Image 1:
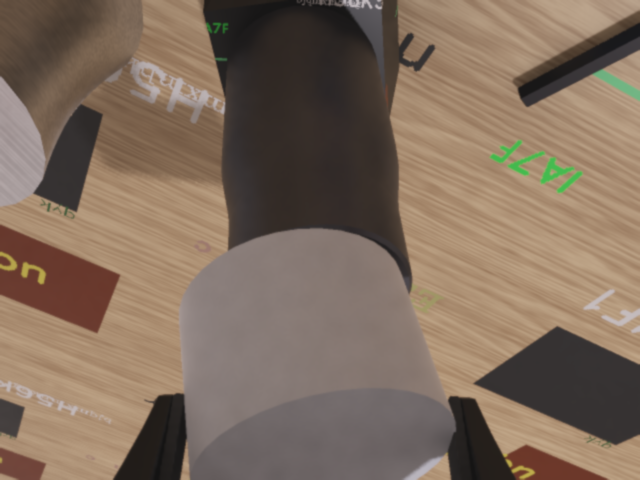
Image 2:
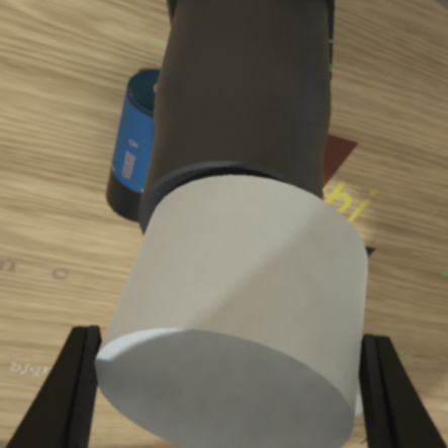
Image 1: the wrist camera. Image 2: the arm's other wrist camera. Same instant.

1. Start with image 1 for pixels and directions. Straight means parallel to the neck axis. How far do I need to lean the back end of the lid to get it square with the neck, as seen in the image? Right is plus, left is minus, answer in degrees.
-8°

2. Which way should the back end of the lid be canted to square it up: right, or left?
It should be canted left.

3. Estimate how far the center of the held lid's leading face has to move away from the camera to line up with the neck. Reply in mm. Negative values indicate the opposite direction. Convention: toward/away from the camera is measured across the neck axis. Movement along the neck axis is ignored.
1.4

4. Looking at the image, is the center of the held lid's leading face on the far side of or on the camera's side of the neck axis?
camera's side
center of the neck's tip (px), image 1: x=320, y=292
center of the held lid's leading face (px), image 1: x=293, y=307
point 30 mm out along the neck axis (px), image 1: x=332, y=441
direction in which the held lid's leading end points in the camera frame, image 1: [-0.19, -0.72, 0.67]
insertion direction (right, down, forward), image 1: [-0.06, -0.72, 0.69]
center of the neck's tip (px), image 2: x=230, y=229
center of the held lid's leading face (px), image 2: x=256, y=253
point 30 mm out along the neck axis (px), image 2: x=215, y=376
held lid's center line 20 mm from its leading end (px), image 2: x=233, y=347
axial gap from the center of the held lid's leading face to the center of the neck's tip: 4.0 mm
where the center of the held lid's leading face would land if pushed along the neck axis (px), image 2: x=257, y=236
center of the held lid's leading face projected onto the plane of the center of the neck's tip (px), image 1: x=292, y=289

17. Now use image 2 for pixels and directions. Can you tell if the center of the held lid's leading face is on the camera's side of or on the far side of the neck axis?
far side

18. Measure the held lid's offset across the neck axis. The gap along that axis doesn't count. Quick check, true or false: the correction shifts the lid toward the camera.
True
